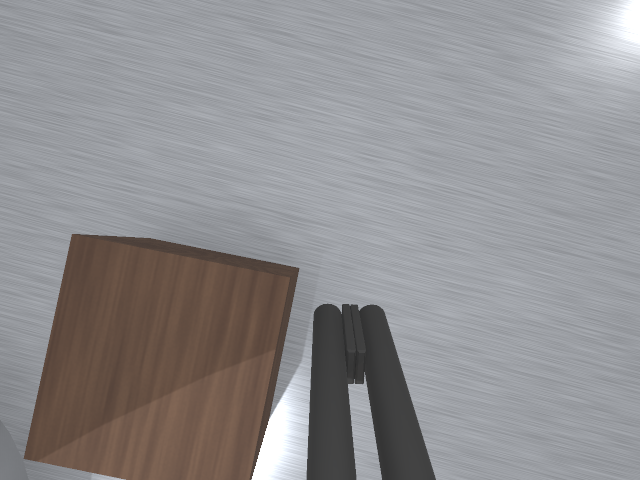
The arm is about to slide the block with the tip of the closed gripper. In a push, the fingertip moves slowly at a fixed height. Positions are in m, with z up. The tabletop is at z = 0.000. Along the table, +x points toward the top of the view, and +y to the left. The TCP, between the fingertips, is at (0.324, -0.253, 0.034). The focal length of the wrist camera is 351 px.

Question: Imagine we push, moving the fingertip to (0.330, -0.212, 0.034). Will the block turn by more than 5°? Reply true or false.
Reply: true

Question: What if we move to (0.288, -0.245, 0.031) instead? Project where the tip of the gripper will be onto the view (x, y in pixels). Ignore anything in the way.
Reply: (324, 424)

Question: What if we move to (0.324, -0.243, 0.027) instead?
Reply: (318, 314)
